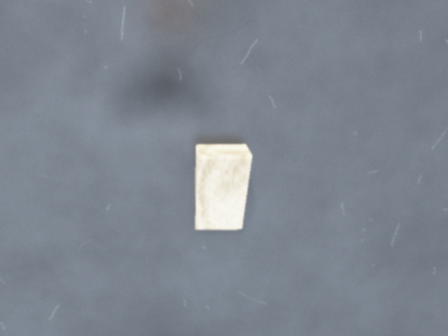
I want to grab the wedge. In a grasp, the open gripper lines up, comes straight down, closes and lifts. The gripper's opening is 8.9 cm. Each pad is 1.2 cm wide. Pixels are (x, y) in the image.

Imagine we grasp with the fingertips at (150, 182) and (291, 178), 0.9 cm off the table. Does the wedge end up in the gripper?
Yes.
